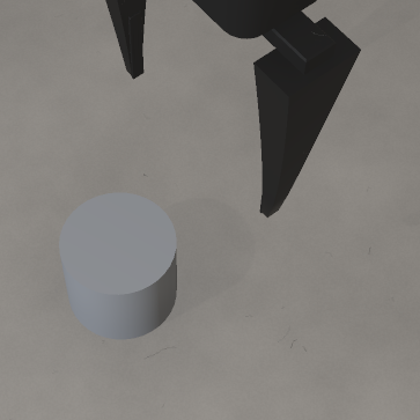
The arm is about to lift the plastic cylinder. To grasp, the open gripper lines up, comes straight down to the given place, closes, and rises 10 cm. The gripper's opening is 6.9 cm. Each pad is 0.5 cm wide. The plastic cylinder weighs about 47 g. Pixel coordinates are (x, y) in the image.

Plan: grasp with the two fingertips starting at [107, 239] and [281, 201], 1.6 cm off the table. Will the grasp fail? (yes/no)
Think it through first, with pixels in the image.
Way in: a finger hits the plastic cylinder at [103, 216].
Answer: yes
